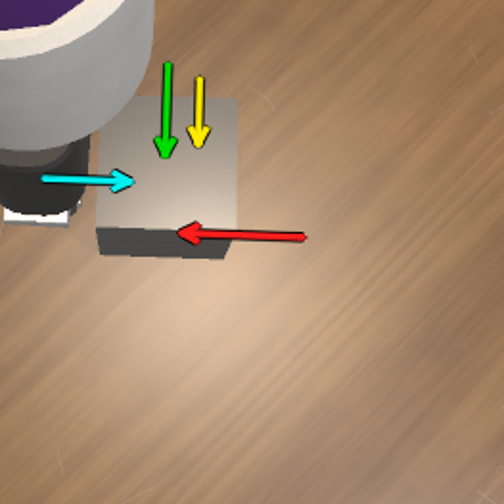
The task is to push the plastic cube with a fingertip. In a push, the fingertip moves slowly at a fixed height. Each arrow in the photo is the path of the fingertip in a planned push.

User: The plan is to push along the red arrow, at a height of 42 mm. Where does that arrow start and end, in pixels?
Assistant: From (302, 237) to (181, 233)

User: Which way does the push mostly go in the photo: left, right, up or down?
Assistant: left

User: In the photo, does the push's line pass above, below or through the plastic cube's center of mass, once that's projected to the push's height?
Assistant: Below it

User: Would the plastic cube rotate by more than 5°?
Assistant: Yes
